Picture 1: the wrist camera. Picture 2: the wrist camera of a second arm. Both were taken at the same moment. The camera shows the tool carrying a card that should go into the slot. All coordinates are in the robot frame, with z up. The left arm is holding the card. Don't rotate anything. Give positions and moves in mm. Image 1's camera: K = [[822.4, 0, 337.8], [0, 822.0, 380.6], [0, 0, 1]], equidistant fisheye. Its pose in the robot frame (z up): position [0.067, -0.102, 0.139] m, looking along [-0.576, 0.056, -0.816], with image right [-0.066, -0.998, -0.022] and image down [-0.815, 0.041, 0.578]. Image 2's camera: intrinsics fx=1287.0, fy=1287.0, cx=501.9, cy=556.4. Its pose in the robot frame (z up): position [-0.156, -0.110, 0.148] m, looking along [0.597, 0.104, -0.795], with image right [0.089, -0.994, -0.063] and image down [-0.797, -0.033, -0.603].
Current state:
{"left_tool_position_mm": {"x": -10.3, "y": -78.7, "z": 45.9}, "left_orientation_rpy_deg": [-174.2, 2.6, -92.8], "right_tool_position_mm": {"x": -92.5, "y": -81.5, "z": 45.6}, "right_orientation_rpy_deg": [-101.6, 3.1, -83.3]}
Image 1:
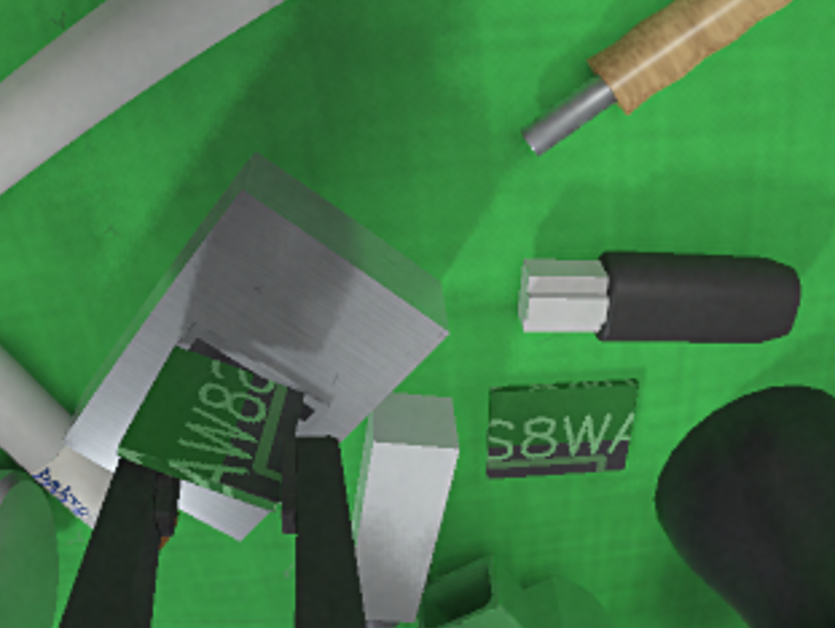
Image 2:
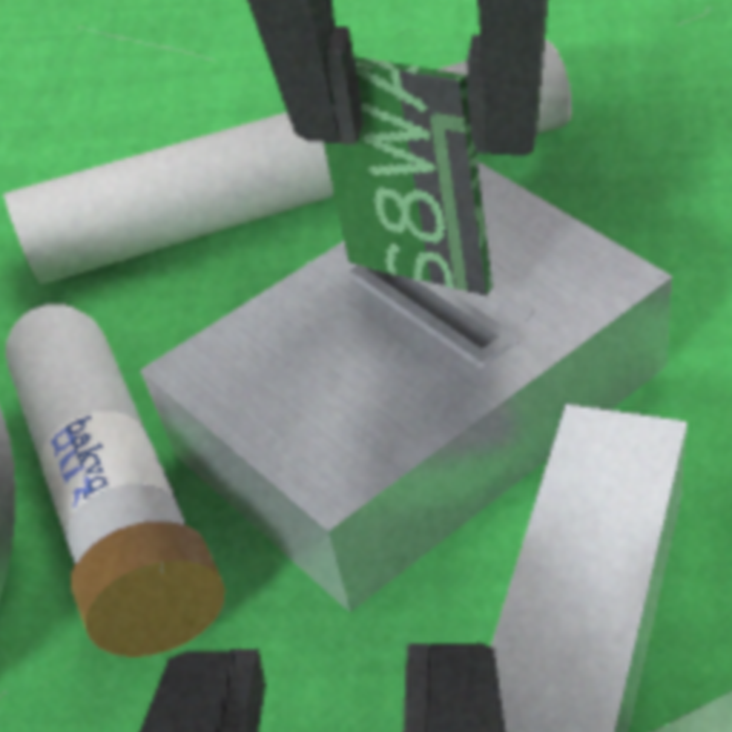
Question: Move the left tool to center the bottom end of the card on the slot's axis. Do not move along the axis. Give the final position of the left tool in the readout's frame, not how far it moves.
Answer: {"x": -13.5, "y": -80.6, "z": 45.9}

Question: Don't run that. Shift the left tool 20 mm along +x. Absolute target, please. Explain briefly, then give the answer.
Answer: Now at {"x": -10.3, "y": -78.7, "z": 45.9}
Move by {"x": 20.0, "y": 0.0, "z": 0.0}
x: -10.3 + 20.0 = 9.7
y: -78.7 + 0.0 = -78.7
z: 45.9 + 0.0 = 45.9
Final answer: {"x": 9.7, "y": -78.7, "z": 45.9}
